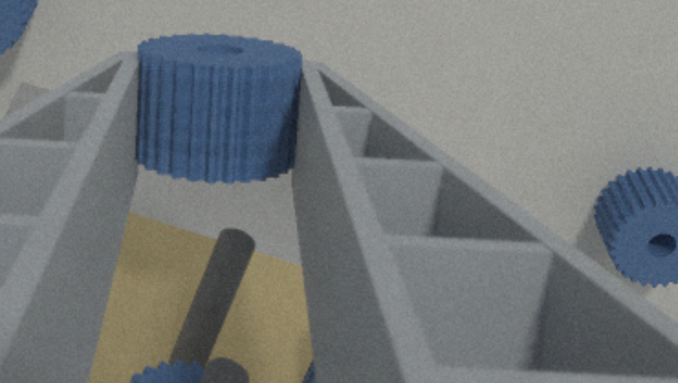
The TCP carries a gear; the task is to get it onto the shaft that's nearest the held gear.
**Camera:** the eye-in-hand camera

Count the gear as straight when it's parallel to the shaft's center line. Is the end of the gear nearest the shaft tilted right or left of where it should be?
right
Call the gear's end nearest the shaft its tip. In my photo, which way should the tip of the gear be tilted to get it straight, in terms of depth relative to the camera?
Away from the camera
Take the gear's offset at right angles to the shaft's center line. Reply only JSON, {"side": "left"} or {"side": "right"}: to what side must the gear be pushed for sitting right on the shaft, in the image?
{"side": "right"}
